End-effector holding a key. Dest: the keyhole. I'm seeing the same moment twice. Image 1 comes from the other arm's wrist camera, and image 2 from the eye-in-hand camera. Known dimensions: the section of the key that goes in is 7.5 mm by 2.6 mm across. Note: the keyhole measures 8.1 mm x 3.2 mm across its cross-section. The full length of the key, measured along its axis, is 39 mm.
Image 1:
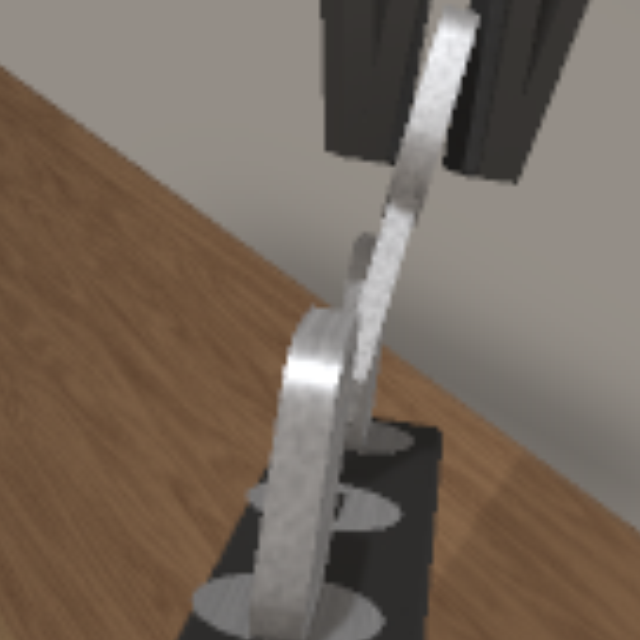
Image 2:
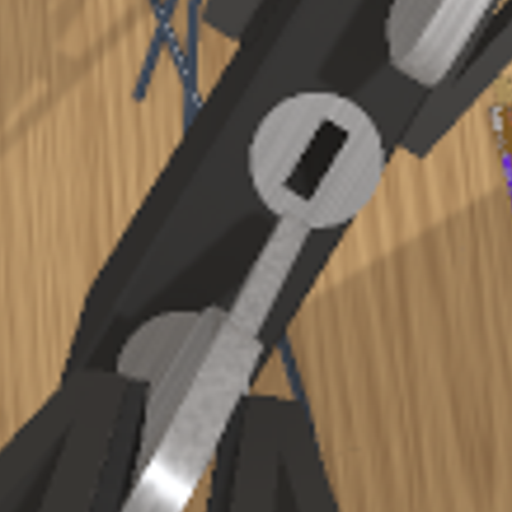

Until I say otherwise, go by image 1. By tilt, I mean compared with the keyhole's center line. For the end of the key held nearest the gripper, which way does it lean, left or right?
right

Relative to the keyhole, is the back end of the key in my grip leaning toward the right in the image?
Yes

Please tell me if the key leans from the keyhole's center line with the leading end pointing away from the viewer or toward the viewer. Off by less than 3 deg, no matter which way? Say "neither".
toward

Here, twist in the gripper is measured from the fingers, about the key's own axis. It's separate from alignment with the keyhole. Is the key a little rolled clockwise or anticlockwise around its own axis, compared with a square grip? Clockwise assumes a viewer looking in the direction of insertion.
clockwise

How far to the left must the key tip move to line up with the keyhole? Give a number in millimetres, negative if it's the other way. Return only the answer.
0.2

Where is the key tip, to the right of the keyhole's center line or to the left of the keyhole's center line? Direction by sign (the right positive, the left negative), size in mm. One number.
0.2

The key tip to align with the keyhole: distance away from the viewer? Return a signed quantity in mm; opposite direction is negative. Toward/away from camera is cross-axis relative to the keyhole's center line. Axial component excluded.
-4.8
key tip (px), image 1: (337, 420)
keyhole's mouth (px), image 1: (324, 504)
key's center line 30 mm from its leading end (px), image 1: (431, 113)
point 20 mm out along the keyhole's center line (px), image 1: (357, 263)
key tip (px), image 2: (292, 226)
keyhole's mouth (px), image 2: (316, 159)
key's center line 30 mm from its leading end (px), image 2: (163, 475)
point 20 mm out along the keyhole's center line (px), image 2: (317, 250)
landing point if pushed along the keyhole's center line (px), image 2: (292, 200)
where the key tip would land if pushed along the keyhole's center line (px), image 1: (328, 489)

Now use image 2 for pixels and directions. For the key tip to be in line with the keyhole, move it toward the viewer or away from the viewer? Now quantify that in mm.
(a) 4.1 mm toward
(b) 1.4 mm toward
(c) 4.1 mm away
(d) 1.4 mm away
a

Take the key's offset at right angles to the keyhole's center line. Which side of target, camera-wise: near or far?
Far.
